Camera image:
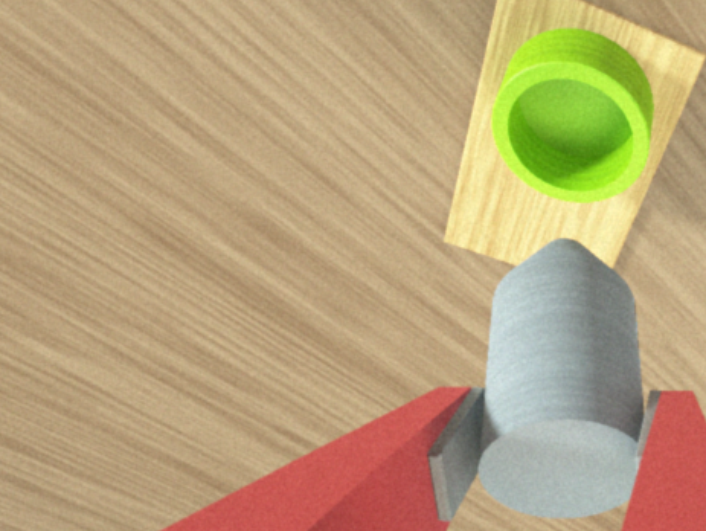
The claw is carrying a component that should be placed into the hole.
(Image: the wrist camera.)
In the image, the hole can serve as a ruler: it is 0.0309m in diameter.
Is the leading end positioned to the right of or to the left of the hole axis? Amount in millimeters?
Right, 4.8 mm
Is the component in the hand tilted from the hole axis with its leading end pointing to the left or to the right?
Left
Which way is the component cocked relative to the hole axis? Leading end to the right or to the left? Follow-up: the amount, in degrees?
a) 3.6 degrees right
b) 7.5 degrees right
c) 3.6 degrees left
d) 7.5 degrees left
d
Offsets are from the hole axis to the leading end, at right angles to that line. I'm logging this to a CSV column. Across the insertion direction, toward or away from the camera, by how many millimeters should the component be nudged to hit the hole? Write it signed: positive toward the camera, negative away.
2.9
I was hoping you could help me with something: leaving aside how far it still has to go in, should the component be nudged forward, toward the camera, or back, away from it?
forward
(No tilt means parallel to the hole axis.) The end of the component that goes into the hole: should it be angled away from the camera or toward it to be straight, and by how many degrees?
Toward the camera, 3.0°
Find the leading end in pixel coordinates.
(565, 256)
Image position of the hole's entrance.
(571, 138)
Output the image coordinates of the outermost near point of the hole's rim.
(583, 82)
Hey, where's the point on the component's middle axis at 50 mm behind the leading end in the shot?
(565, 434)
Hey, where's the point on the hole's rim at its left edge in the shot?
(507, 119)
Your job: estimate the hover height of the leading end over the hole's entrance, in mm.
39.6 mm
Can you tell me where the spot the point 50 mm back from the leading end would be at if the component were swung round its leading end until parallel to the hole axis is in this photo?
(526, 437)
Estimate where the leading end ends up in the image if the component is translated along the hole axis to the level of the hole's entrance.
(587, 154)
